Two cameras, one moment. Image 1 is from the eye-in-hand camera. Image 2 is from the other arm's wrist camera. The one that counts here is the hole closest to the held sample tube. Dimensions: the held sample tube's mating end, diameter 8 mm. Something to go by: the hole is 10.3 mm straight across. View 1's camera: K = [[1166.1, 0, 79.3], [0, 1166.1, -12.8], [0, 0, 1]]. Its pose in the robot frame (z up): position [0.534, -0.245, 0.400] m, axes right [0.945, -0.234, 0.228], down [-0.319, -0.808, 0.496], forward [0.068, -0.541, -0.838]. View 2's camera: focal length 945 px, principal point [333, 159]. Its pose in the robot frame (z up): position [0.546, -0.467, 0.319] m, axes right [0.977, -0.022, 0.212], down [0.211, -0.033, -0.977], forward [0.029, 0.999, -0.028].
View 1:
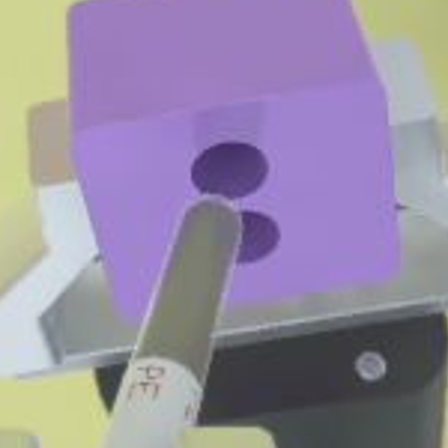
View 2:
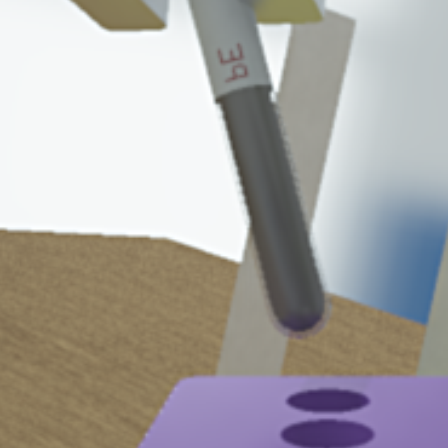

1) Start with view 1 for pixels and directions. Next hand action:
Tilt the held sample tube's back end 15° right and 11° away from the camera, pivoting on its tip. Shift the held sample tube 2.6 mm right and 1.3 mm away from the camera. Then guide it straight in.
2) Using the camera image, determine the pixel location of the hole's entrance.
[229, 171]
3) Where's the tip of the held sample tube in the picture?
[215, 207]
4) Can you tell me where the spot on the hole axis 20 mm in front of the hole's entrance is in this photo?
[251, 287]
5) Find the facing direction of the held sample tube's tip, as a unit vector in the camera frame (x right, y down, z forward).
[0.27, -0.42, 0.86]
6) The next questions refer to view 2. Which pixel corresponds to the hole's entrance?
[328, 400]
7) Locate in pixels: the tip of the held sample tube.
[307, 337]
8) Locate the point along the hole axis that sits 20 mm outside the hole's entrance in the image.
[328, 237]
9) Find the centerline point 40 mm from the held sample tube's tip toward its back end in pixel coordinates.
[228, 35]
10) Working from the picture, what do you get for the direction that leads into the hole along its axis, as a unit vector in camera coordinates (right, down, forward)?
[0.00, 1.00, 0.03]
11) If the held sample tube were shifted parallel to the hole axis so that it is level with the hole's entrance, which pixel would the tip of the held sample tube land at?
[307, 397]
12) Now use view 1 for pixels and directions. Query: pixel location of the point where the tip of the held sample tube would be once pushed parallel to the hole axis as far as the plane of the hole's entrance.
[208, 167]
